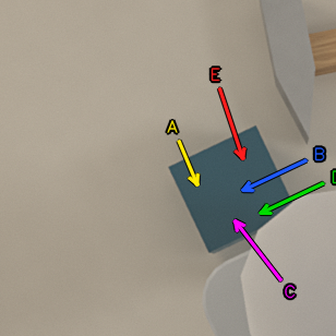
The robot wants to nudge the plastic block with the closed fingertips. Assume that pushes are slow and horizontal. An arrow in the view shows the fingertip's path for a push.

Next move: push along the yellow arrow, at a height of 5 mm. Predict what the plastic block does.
It slides, and turns counterclockwise by about 15° (seen from above).
